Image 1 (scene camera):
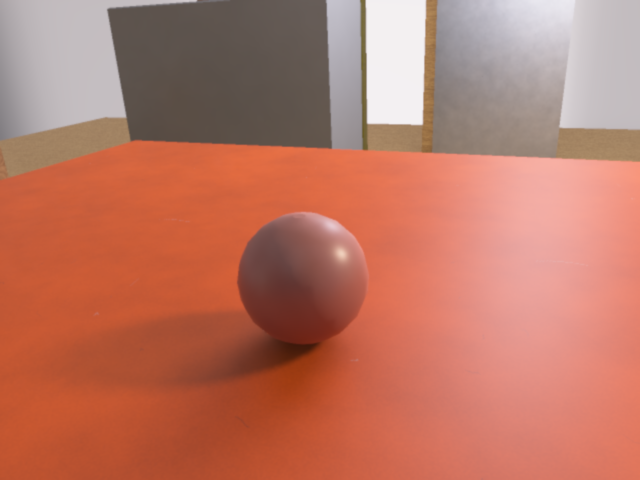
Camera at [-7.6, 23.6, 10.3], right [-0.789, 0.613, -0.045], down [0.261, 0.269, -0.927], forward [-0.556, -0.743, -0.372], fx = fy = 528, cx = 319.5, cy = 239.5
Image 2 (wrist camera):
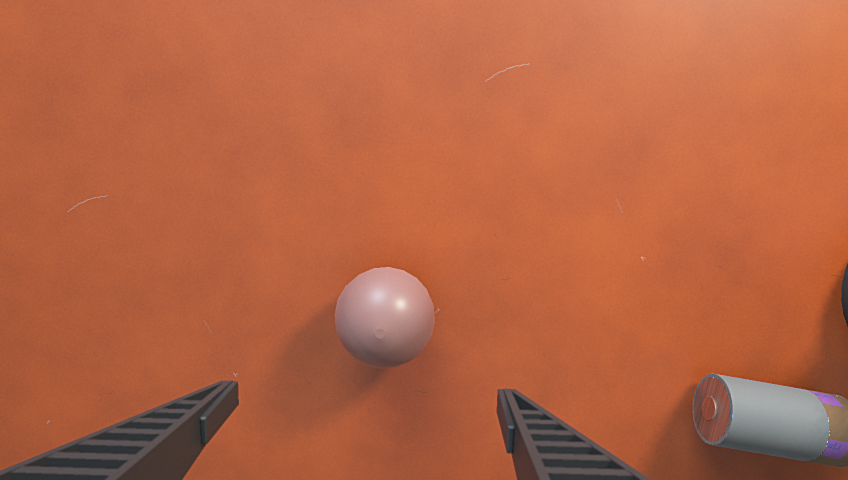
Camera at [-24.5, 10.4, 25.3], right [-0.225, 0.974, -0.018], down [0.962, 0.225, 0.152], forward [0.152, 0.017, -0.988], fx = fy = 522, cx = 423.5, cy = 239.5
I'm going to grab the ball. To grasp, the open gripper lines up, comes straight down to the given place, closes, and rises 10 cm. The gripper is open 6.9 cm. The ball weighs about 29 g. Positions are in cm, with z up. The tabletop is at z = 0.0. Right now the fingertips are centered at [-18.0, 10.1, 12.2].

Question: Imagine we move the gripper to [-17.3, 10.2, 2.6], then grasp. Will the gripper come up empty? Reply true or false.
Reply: false

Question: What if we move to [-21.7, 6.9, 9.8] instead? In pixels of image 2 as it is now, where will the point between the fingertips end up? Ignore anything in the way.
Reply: [297, 224]

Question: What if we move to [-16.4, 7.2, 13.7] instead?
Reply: [228, 460]

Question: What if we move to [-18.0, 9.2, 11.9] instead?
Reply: [336, 385]

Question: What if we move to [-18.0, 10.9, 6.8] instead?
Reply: [407, 335]
